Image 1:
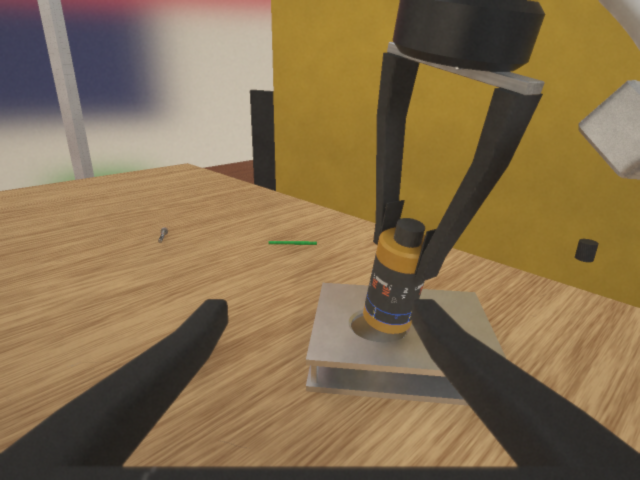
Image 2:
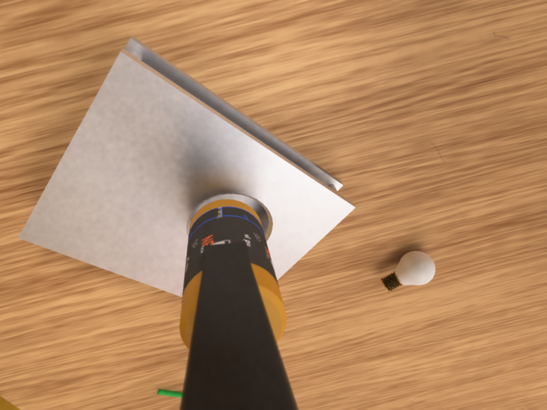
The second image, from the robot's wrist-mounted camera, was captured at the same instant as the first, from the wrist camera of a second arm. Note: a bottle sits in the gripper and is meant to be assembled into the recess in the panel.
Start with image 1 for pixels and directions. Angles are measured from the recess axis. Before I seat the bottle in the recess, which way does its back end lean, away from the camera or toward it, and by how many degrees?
Toward the camera, by 8.9 degrees.
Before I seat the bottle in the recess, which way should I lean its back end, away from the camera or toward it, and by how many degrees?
Away from the camera, by 8.9 degrees.
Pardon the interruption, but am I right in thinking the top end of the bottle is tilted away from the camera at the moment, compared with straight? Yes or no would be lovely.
No
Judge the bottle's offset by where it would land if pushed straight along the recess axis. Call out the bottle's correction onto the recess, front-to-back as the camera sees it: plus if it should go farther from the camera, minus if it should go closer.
+2.5 mm
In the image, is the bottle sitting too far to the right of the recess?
Yes
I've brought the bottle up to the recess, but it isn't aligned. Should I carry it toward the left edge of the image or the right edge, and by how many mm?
The left edge, 5.7 mm
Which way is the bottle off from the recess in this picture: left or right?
right
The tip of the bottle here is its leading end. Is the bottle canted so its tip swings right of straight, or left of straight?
Left
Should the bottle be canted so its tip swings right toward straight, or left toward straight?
Right
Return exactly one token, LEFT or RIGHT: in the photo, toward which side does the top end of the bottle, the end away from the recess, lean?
RIGHT
